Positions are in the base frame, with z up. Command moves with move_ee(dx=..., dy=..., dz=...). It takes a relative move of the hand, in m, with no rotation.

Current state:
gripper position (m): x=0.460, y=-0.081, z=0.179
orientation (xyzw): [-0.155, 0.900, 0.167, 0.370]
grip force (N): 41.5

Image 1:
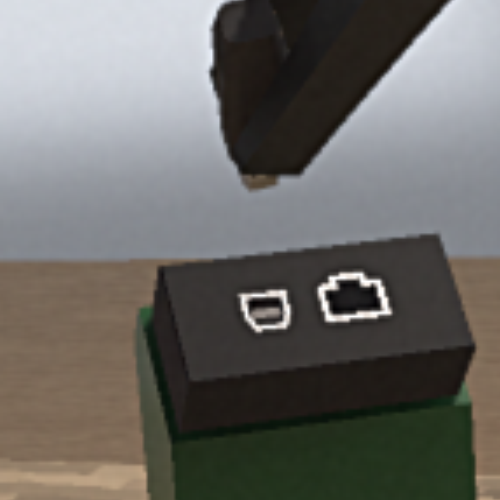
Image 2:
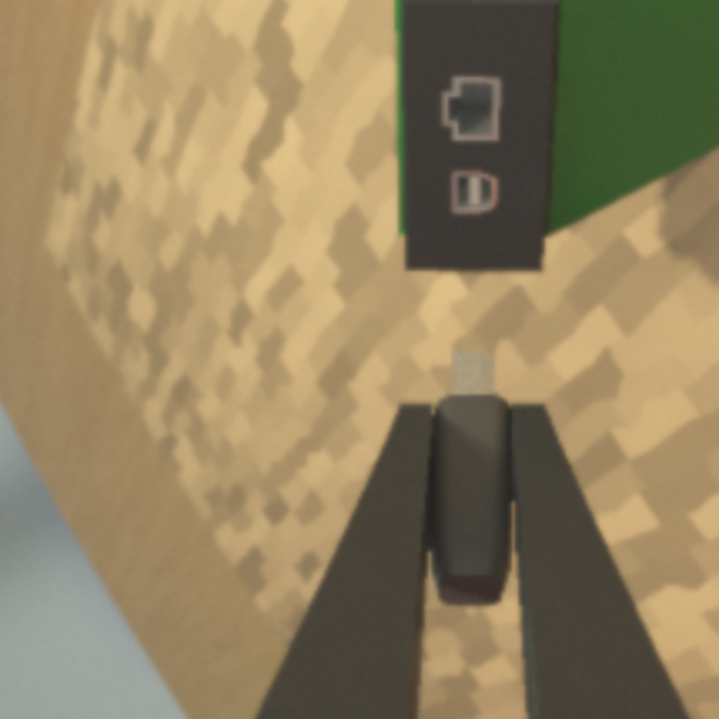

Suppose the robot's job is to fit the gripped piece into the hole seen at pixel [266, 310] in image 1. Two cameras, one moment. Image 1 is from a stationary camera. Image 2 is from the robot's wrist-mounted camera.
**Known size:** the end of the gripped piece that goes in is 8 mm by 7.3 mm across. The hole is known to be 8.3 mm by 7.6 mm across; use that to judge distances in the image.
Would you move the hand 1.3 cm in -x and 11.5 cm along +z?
move_ee(dx=-0.013, dy=0.000, dz=0.115)

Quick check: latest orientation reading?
[-0.155, 0.900, 0.167, 0.370]
